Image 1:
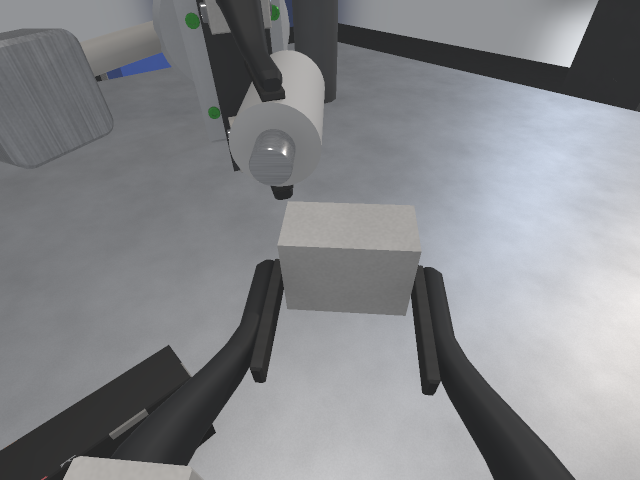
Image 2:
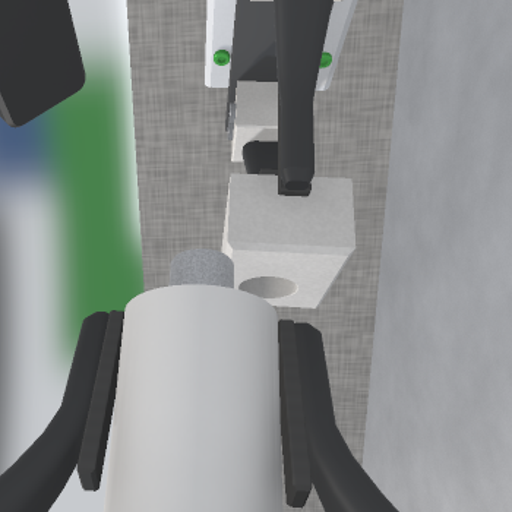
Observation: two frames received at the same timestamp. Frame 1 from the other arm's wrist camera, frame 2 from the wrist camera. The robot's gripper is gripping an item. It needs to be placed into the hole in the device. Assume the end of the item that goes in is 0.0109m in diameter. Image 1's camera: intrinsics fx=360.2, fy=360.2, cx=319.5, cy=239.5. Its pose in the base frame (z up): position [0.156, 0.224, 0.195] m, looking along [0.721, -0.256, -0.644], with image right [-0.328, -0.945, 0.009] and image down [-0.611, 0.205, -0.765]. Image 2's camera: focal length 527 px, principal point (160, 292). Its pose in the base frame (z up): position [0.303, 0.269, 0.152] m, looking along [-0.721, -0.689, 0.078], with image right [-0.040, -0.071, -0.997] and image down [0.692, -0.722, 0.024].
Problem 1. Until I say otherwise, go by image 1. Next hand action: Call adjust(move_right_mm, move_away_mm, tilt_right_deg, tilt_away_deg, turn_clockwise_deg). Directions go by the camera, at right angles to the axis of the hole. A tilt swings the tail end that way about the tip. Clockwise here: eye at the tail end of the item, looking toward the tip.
adjust(25.3, 10.7, 3, -2, 0)
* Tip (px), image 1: (270, 168)
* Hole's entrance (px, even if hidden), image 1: (363, 231)
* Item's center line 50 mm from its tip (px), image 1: (289, 90)
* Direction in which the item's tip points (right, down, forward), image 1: [-0.03, 0.69, -0.73]
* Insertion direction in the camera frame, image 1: [-0.09, 0.70, -0.71]
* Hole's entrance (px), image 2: (267, 288)
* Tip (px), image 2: (202, 263)
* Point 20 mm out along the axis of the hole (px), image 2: (266, 380)
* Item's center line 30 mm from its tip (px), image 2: (195, 443)
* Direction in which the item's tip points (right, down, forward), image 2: [0.07, -0.90, 0.42]
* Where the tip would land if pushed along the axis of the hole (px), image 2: (204, 232)
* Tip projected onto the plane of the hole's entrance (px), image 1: (265, 183)
